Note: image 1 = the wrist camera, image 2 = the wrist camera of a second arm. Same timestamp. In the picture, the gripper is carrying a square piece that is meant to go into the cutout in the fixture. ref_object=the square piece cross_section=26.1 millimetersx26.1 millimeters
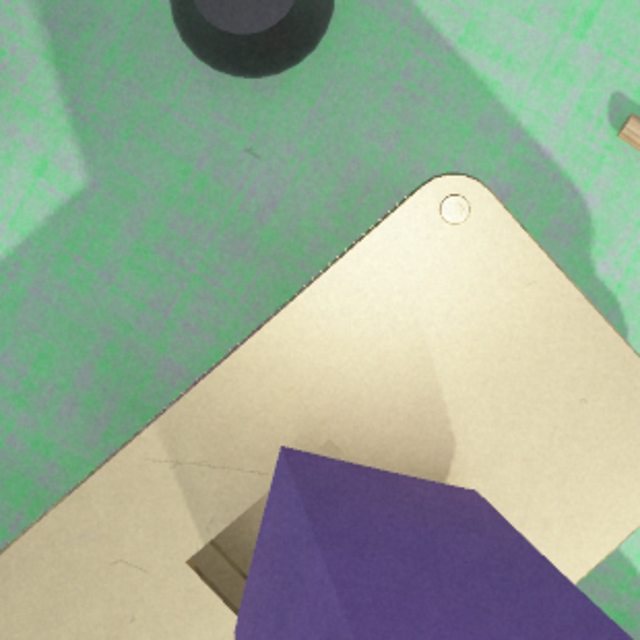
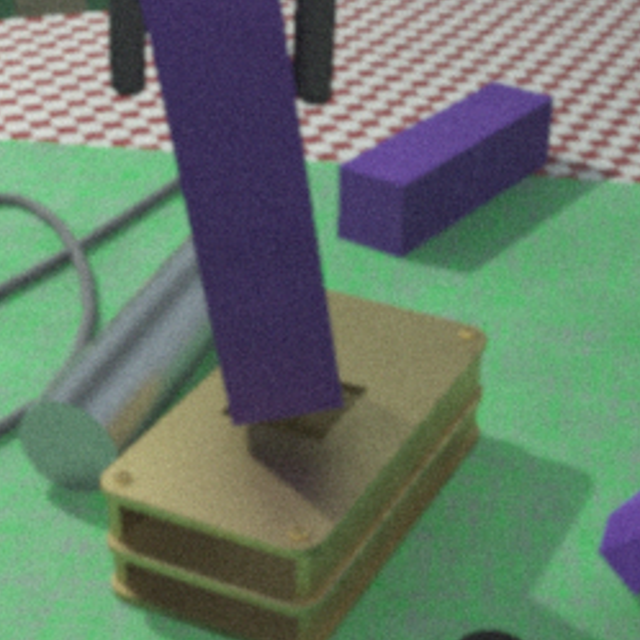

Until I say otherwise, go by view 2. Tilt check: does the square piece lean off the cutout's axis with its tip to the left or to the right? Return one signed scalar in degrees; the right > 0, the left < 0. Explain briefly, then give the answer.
Tip at [283, 386]
50 mm back along its center line: [247, 192]
If it were straight, that would be at [279, 187]
The difference has a component of 32.4 px to the left
At about 4.65 px/mm, that's 32.4 / 4.65 = 7.0 mm
Its back end leans asin(7.0 / 50) = 8° that way, so its tip points to the right
Answer: 8
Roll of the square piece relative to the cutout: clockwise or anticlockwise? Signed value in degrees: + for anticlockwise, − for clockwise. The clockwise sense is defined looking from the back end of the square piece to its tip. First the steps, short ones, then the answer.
Across its tip, its midline runs from [228, 395] to [337, 376]
Matched to the cutout, that would run from [235, 377] to [332, 394]
So it's rolled about 33° anticlockwise
Answer: 33
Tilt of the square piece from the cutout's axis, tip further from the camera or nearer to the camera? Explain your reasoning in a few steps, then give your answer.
If it were straight, the square piece would be seen about 58° from end-on
It's seen about 57° from end-on
Its back end leans 58 - 57 = 1° nearer to the camera, so its tip points further from the camera
Answer: Further
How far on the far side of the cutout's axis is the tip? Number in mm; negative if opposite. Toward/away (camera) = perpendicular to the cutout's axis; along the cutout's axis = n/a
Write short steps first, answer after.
View 2: tip at [283, 386], cutout at [295, 401]
View 1: tip at [355, 563], cutout at [324, 572]
Let g be the gap along the axis, d the offset away from view 2's camera, and s the offset to the right in view 2
s ≈ -2.9 mm
In view 2 it looks 3.5 mm out along the axis: 0.85 g + 0.53 d = 3.5
In view 1 it looks -1.8 mm out along the axis: 0.28 g + 0.94 d - 0.2 s = -1.8
Solving: g = 7.0 mm, d = -4.6 mm
Answer: -4.6
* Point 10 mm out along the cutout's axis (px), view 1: [322, 594]
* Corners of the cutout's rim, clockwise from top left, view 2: [219, 413], [272, 362], [368, 388], [319, 442]
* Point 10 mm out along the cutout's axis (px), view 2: [294, 365]
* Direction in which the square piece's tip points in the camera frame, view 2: [0.11, 0.77, 0.63]
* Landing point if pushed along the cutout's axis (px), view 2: [283, 411]
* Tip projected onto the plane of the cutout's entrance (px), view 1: [355, 548]
